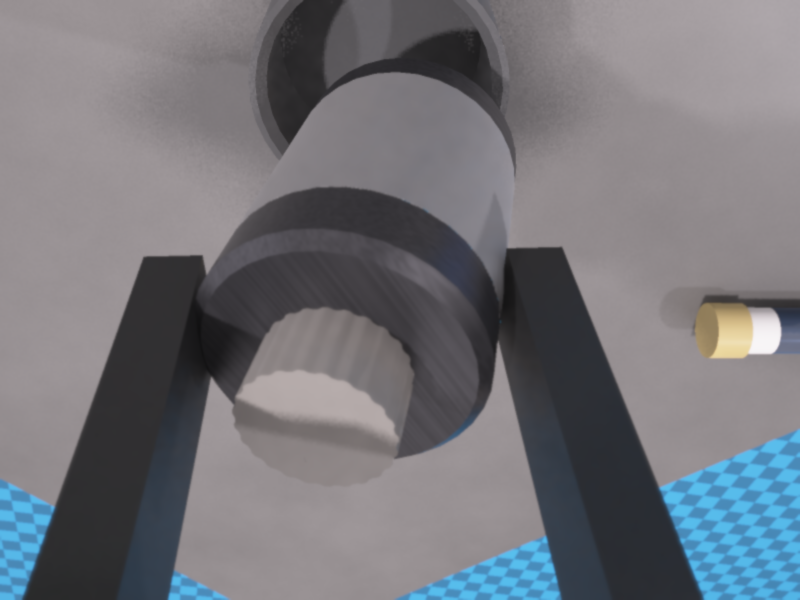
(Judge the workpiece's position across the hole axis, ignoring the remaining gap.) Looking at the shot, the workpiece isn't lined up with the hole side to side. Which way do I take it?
Left
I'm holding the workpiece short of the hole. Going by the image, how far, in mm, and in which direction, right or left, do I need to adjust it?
6 mm, left
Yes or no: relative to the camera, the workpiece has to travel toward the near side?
Yes
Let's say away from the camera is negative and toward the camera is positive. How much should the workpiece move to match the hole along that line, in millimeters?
+11 mm
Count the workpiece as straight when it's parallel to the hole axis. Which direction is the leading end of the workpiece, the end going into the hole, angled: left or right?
right
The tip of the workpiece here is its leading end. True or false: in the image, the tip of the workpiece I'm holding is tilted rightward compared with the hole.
True
